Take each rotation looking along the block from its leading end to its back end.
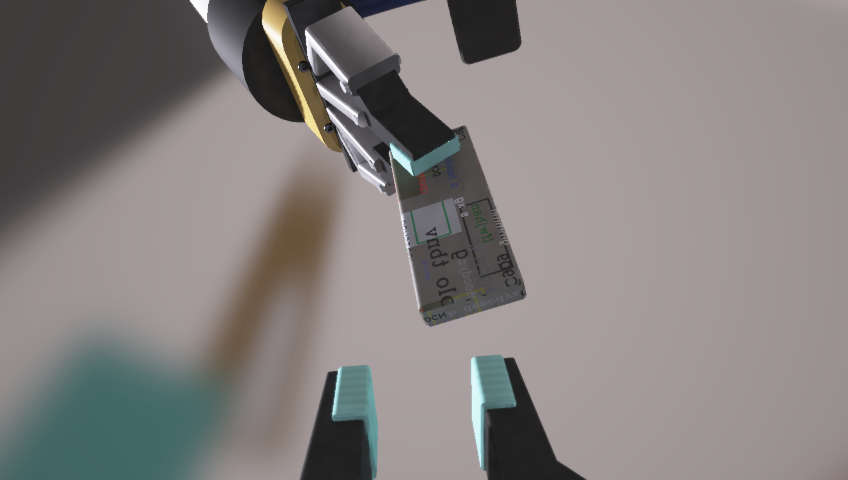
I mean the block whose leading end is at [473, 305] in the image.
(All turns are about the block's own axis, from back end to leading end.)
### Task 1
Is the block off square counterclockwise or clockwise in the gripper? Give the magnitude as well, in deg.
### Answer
counterclockwise, 5°
